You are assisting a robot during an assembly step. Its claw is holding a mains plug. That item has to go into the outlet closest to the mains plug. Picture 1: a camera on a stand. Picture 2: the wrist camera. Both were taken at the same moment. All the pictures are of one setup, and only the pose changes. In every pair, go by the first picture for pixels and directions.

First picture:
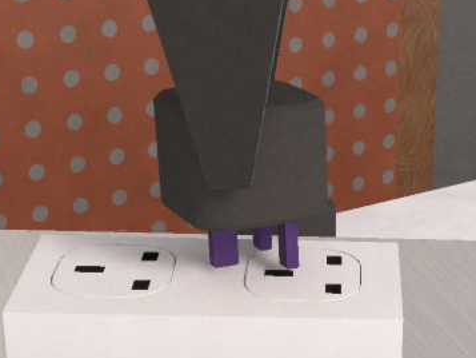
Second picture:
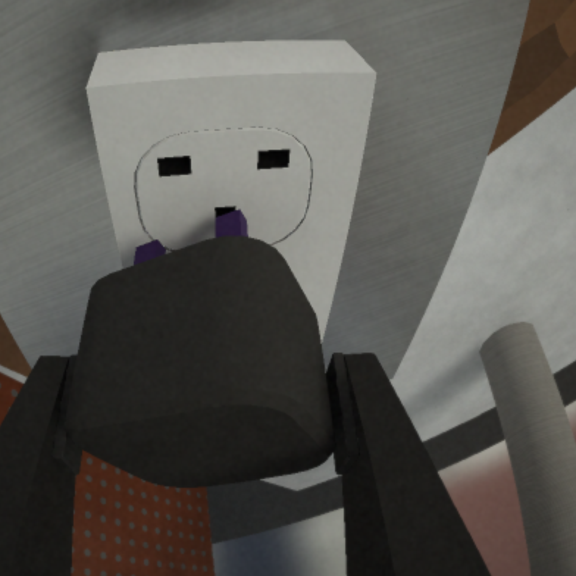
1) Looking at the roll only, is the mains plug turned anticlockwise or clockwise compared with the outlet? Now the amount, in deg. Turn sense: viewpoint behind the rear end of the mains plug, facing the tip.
25 deg anticlockwise

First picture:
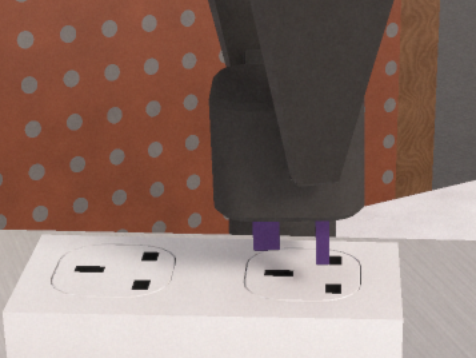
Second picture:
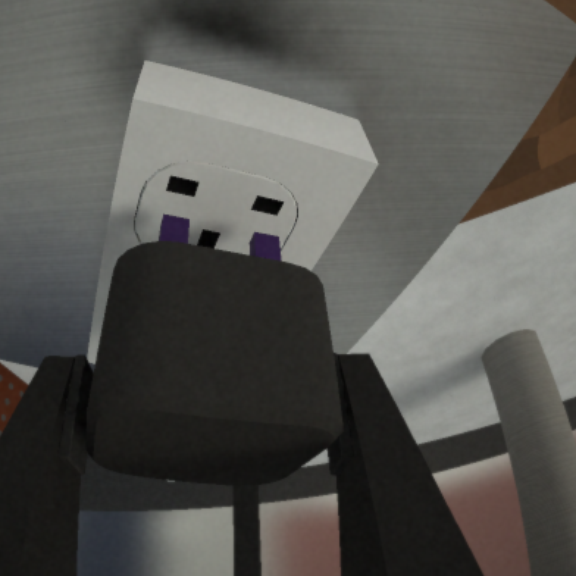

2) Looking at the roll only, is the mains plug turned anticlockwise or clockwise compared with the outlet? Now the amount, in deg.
2 deg anticlockwise
